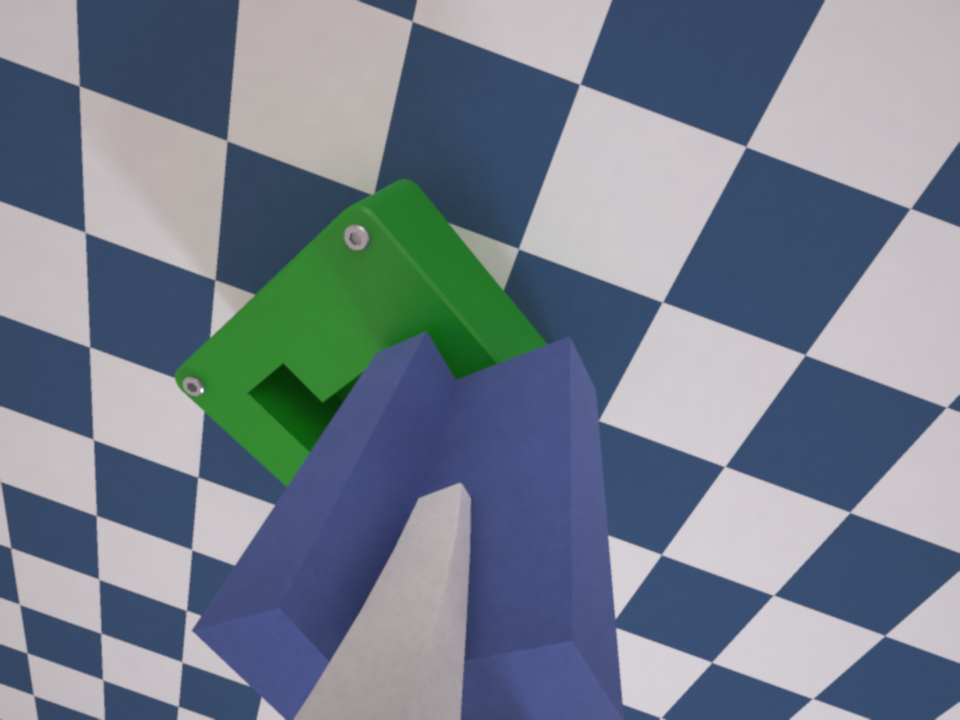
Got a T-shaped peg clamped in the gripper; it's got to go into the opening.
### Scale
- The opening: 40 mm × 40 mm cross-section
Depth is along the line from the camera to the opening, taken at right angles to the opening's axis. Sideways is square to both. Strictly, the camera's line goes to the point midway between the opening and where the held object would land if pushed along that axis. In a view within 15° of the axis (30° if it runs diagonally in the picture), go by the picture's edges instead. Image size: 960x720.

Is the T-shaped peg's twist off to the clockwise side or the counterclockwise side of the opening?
clockwise
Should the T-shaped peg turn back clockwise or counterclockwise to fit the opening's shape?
counterclockwise
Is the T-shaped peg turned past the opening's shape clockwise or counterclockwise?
clockwise
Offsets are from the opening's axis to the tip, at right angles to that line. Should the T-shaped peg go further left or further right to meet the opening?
left
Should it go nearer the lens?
No
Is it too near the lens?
Yes
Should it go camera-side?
No.
